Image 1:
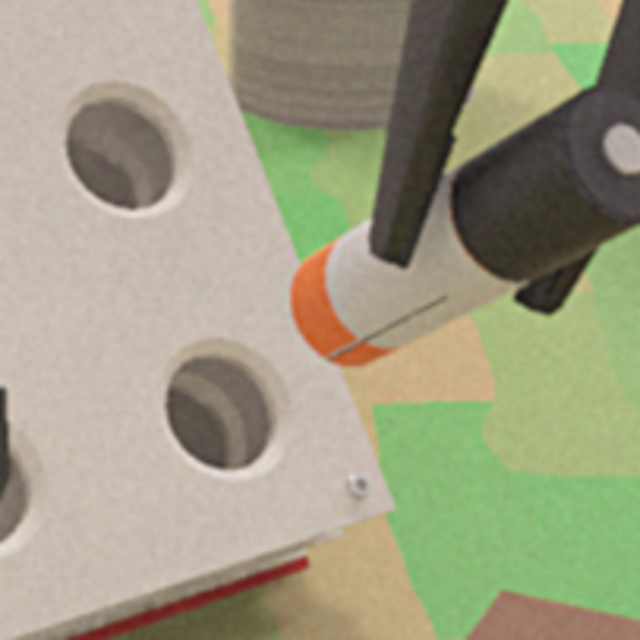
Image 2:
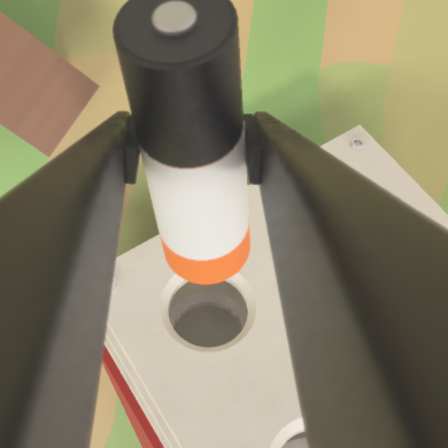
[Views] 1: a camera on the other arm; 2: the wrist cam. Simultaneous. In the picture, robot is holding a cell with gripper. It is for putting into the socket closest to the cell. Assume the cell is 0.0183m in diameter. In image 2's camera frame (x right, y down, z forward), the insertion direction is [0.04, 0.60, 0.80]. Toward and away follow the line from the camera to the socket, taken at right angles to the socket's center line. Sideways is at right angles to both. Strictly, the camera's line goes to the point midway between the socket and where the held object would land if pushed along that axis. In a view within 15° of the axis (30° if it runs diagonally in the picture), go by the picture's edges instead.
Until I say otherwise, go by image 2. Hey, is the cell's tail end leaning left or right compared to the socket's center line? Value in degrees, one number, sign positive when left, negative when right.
4

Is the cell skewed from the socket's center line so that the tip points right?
yes

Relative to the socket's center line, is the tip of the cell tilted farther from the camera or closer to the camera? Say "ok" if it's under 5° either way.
ok

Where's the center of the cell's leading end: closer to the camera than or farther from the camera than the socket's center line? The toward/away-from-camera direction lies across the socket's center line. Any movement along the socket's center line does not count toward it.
closer
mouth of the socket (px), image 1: (226, 408)
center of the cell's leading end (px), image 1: (341, 309)
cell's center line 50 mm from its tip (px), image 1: (546, 194)
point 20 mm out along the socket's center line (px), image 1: (281, 370)
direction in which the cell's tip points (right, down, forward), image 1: [-0.51, 0.24, 0.83]
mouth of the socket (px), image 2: (207, 305)
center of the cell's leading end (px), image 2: (206, 245)
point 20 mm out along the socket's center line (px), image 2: (207, 269)
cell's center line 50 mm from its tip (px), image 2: (184, 89)
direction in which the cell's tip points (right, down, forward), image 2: [0.11, 0.61, 0.79]
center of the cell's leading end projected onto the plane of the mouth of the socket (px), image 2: (207, 320)
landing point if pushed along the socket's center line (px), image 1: (230, 386)

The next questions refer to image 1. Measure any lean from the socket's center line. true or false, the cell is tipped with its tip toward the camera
true

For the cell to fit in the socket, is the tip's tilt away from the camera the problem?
No
